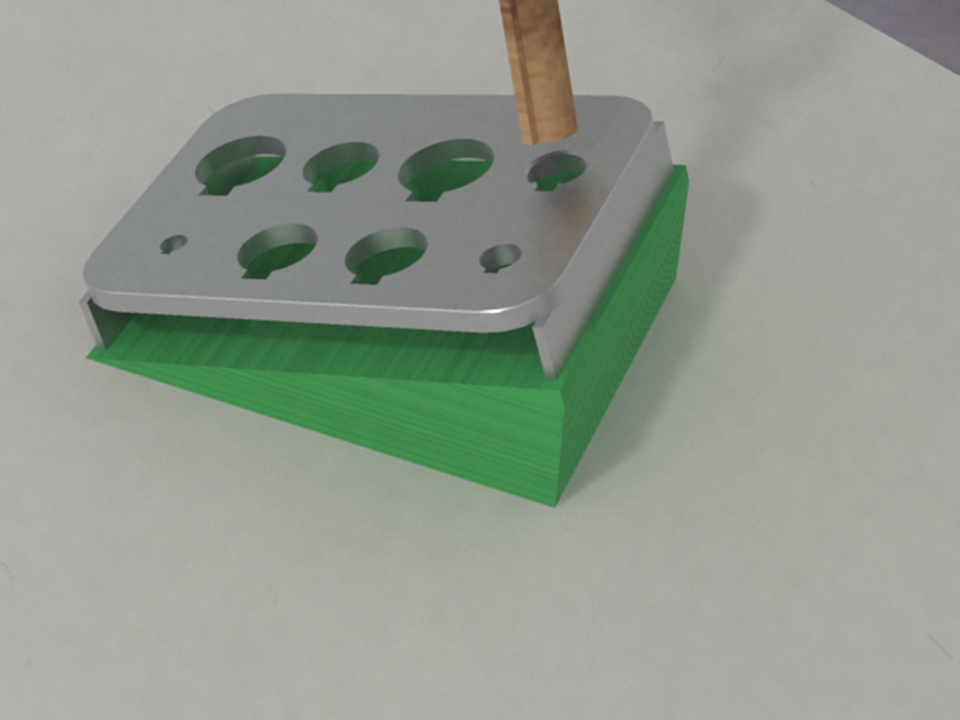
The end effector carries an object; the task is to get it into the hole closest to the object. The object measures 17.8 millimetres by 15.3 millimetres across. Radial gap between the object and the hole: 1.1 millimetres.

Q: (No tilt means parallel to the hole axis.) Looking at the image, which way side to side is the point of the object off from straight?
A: Left
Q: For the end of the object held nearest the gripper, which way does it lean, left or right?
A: right
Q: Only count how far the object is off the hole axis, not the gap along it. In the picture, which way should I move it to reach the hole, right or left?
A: left
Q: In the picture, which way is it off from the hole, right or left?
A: right
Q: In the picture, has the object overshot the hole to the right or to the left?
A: It has overshot to the right.
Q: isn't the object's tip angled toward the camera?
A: yes
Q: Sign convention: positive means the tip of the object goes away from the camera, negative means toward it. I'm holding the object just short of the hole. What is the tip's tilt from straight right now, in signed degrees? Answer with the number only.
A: -9
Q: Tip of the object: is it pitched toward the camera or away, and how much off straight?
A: Toward, 9°
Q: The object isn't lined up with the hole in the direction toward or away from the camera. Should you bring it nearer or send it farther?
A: Nearer
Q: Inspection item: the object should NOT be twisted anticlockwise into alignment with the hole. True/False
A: False
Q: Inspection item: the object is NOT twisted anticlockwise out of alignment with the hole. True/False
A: True
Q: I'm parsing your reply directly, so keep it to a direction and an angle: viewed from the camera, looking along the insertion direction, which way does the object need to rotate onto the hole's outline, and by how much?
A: counterclockwise 21°
